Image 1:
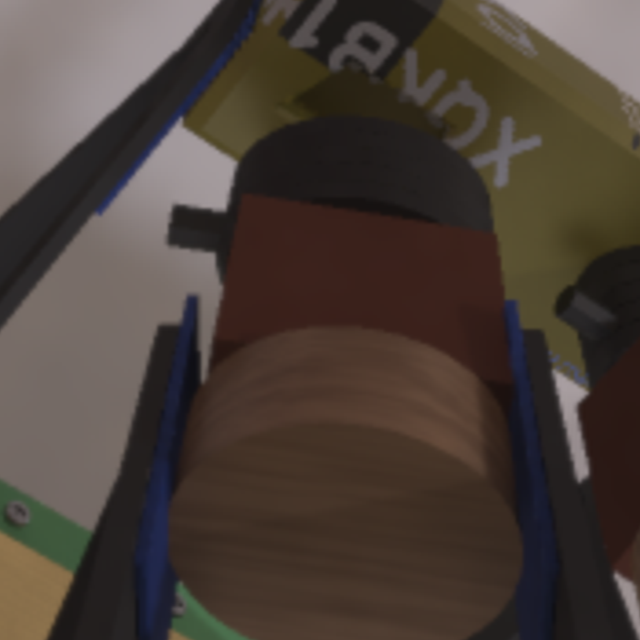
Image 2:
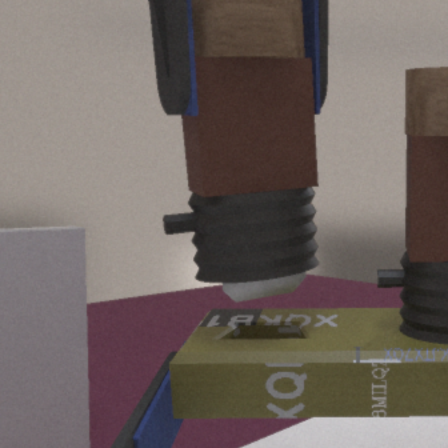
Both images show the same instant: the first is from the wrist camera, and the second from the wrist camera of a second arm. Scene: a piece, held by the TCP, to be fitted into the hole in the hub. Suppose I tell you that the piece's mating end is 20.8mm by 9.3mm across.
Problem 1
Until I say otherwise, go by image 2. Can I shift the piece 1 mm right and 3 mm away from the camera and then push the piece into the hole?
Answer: Not yet. Turn the piece 27 degrees clockwise, as seen from its tail end. Then make that move, and slide it straight in.
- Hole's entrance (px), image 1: (377, 127)
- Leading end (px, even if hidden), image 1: (363, 178)
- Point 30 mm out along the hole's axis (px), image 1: (378, 241)
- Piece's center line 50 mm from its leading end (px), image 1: (351, 404)
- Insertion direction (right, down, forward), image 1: [-0.01, -0.36, 0.93]
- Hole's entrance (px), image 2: (265, 330)
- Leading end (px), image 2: (261, 293)
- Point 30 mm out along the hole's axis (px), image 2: (260, 215)
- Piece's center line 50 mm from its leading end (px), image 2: (245, 87)
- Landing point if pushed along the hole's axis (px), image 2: (262, 333)
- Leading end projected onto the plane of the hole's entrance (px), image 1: (363, 141)
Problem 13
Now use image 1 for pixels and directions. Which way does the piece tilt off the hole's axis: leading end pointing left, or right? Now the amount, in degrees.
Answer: Right, 1 degree
